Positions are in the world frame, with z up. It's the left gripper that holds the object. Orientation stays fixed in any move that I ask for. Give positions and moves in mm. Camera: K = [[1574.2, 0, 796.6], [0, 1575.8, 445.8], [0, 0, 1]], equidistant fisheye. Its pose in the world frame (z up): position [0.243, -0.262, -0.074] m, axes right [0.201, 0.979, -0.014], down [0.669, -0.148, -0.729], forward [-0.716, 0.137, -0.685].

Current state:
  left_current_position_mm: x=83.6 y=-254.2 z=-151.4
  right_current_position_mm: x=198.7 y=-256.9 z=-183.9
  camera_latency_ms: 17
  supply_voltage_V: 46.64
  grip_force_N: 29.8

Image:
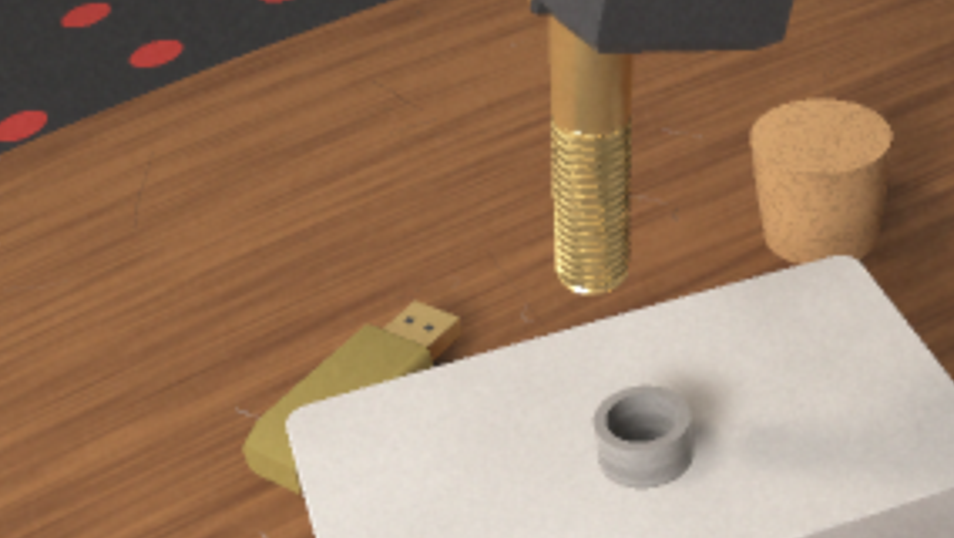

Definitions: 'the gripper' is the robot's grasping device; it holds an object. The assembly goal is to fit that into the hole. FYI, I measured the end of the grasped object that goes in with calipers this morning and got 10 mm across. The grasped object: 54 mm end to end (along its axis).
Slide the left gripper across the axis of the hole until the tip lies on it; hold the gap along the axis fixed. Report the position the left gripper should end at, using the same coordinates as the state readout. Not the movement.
x=83.9 y=-249.8 z=-151.4
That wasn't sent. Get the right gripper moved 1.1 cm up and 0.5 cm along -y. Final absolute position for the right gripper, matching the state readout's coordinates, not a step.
x=198.7 y=-261.9 z=-172.9
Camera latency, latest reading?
17 ms
